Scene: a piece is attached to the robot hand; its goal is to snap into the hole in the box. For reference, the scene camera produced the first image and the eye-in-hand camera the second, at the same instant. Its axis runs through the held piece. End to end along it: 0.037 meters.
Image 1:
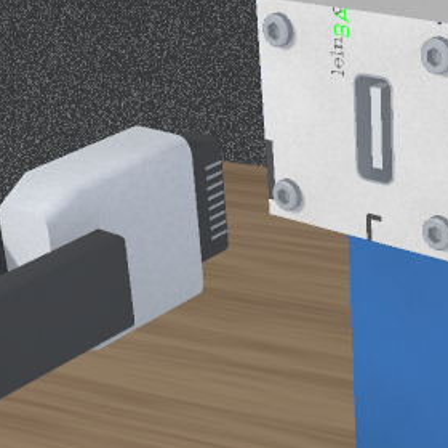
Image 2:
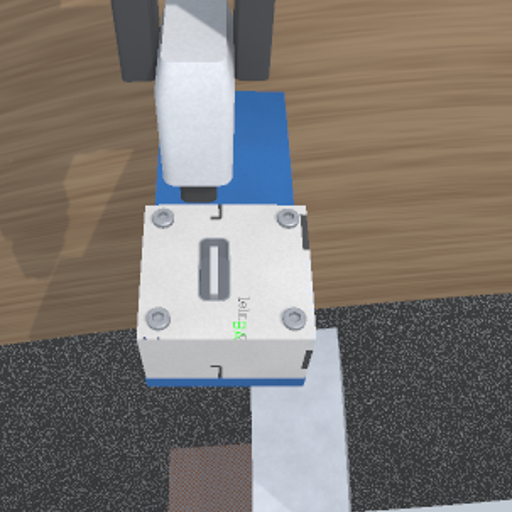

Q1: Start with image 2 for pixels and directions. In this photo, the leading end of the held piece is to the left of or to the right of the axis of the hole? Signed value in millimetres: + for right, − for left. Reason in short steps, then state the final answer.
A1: Leading end at [199, 167], hole at [214, 268]
Gap along the axis ≈ 47.5 mm
Pushed straight in, it lands at [203, 285]
Its miss has a component of 10.6 px left
Scale that way ≈ 3.73 px/mm
Offset = 10.6 / 3.73 = 2.8 mm
Answer: -2.8
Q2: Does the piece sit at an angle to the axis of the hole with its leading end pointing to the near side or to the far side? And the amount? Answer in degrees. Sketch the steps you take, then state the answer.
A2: If it were straight, the piece would be seen about 41° from end-on
It's seen about 41° from end-on
Its rear end leans 41 - 41 = 0°
Answer: 0°
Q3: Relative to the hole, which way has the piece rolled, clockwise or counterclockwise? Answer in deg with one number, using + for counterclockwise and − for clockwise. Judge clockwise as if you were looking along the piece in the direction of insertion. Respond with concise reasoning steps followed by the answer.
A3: Across its leading end, its midline runs from [182, 167] to [217, 167]
Matched to the hole, that would run from [182, 167] to [217, 167]
So it's rolled about 0°
Answer: 0
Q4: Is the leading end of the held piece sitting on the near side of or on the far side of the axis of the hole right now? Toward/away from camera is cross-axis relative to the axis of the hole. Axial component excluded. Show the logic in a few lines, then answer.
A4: Image 2: leading end at [199, 167], hole at [214, 268]
Image 1: leading end at [208, 191], hole at [373, 129]
Let g be the gap along the axis, d the offset away from image 2's camera, and s the offset to the right in image 2
s ≈ -2.9 mm
In image 2 it looks 21.2 mm out along the axis: 0.54 g + 0.84 d + 0.01 s = 21.2
In image 1 it looks -3.1 mm across the axis (down is positive): 0.87 d - 0.49 s = -3.1
Solving: g = 47.4 mm, d = -5.2 mm
Answer: Near side
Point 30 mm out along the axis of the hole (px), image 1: [268, 183]
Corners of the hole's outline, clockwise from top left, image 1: [355, 74], [390, 80], [392, 184], [358, 176]
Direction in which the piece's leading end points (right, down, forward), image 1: [0.66, -0.40, 0.64]
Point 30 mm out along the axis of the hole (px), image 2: [213, 199]
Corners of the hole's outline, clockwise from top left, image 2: [200, 239], [228, 239], [228, 299], [199, 299]
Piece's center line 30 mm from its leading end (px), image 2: [196, 56]
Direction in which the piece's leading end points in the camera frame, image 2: [0.00, 0.36, 0.93]
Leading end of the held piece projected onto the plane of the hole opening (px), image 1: [385, 104]
